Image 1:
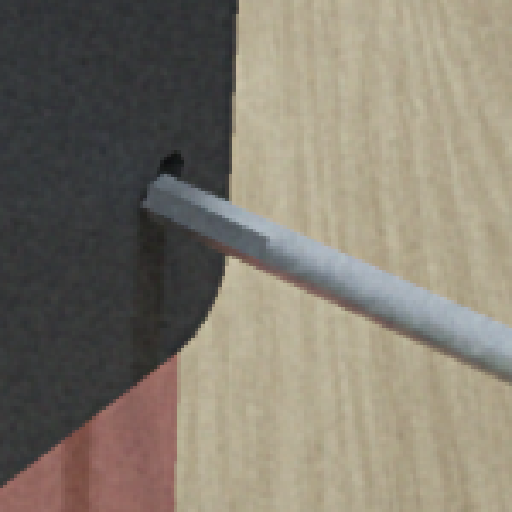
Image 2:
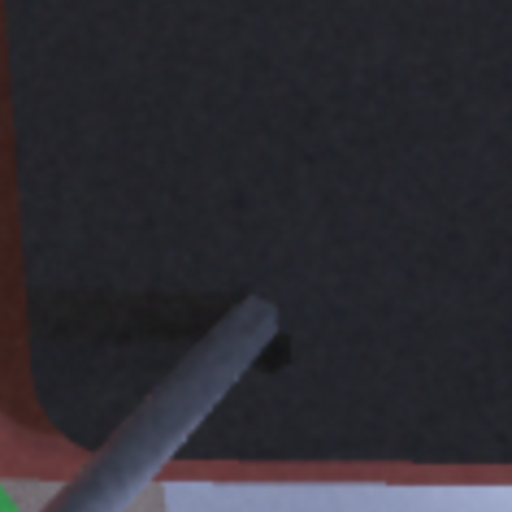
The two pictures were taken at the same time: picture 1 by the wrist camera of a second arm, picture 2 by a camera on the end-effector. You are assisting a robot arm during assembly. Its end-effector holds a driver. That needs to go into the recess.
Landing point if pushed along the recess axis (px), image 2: (256, 317)
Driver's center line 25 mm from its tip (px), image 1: (476, 341)

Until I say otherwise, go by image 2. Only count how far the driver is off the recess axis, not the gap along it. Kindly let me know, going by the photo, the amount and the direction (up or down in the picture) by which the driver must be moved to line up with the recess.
Down, 2.1 mm
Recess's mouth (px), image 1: (169, 173)
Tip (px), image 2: (255, 318)

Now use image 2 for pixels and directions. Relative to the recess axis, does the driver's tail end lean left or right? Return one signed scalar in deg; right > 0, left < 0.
-4

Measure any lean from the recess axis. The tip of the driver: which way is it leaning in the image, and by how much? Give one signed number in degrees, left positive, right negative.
-4°
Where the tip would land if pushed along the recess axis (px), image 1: (151, 194)
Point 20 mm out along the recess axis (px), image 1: (415, 274)
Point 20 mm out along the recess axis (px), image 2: (226, 405)

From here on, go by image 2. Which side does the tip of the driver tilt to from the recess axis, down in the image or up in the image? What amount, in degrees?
Up, 3°

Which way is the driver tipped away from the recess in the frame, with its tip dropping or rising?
rising
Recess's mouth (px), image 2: (267, 349)
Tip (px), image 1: (154, 195)
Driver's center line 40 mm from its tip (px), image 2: (122, 467)

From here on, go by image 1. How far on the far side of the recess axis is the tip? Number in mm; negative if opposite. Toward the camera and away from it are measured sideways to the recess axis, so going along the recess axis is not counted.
-1.3

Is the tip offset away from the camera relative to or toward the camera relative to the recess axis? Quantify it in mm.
Toward, 1.3 mm
